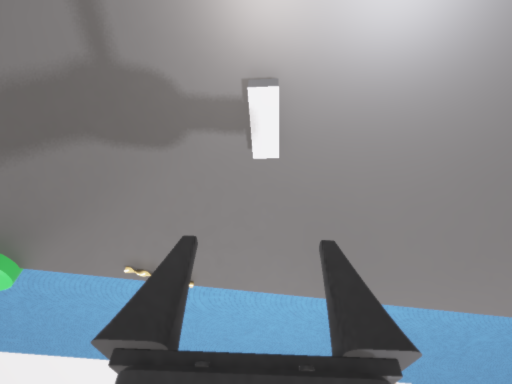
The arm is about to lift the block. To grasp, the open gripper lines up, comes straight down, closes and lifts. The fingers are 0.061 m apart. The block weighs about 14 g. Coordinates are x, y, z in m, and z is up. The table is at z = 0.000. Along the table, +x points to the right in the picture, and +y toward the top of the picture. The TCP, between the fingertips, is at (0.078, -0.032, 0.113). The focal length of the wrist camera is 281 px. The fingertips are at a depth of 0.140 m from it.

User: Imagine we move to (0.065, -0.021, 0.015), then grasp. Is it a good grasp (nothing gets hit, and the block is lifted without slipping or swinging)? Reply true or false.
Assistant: false
